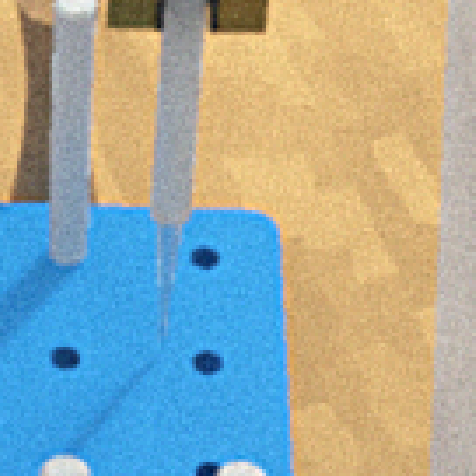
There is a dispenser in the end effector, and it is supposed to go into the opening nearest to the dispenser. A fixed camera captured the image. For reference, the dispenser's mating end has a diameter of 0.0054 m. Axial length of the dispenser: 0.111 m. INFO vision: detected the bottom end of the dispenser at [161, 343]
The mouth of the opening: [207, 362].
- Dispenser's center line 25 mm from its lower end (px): [167, 255]
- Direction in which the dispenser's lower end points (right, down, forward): [-0.01, 0.80, 0.60]
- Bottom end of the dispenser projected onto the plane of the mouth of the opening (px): [161, 350]
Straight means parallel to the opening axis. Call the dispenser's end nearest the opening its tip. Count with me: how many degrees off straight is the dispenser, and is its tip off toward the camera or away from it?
5.8 degrees, toward the camera.
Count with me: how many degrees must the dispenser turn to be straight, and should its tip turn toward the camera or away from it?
5.8 degrees, away from the camera.
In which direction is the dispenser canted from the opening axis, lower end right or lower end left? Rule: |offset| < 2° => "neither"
neither
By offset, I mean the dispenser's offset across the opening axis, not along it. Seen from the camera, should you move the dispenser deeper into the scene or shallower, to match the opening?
Shallower
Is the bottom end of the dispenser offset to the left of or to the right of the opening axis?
Left
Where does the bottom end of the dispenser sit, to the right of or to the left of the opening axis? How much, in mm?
10.0 mm left
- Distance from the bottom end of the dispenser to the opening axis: 10.3 mm
